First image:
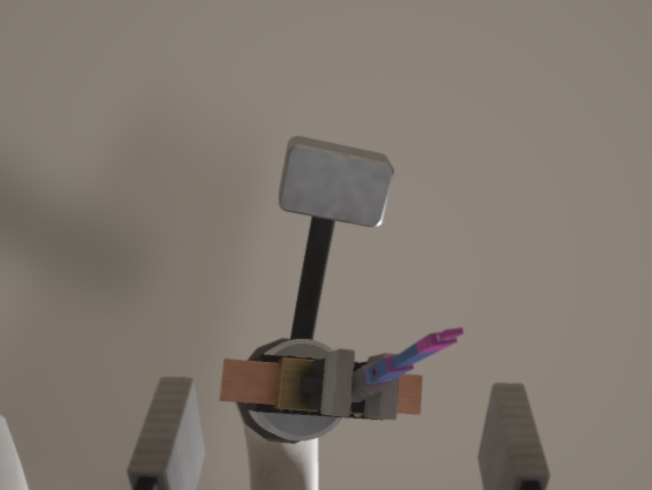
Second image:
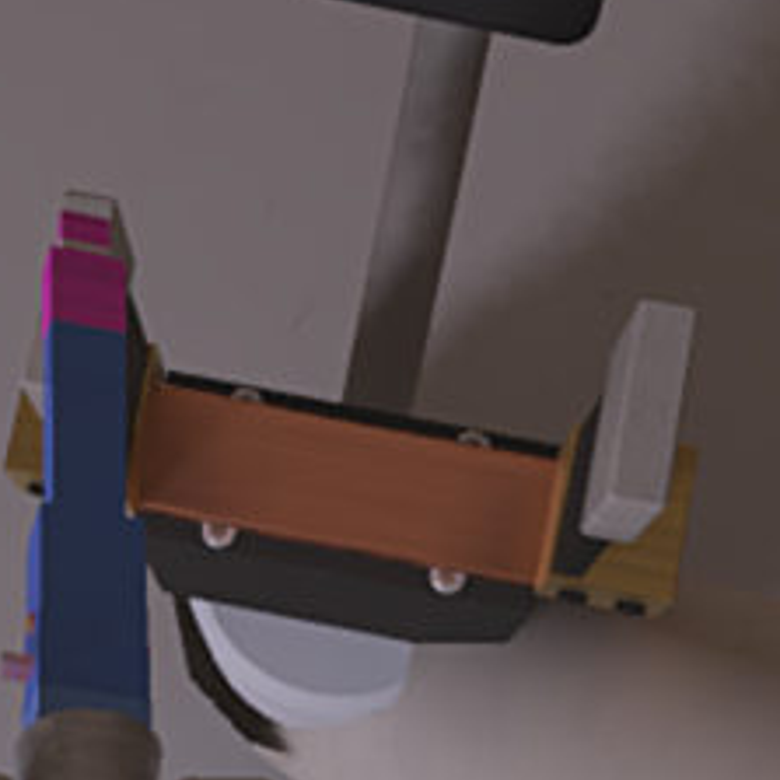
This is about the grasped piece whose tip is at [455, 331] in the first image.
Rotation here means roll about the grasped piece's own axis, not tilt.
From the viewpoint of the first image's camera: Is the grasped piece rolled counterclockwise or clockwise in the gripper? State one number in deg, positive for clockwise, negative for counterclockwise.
-13
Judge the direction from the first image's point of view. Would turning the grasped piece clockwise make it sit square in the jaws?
Yes
